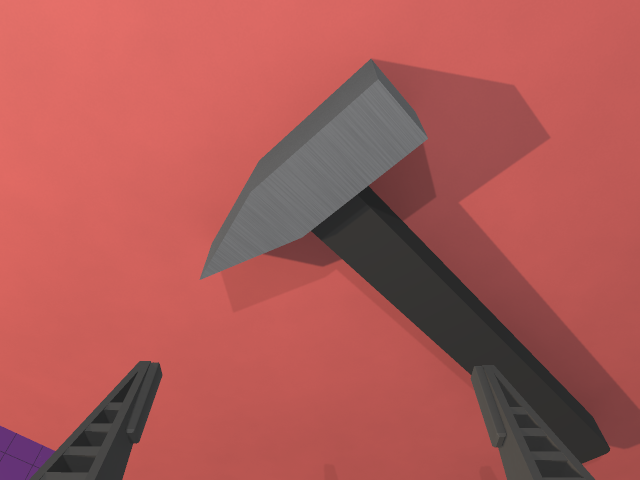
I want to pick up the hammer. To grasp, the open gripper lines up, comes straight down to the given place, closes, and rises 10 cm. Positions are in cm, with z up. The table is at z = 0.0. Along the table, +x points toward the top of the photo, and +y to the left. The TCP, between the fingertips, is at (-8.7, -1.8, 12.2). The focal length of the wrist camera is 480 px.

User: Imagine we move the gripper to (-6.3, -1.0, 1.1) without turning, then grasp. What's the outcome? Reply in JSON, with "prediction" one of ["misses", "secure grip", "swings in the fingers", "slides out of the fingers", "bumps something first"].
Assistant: {"prediction": "bumps something first"}
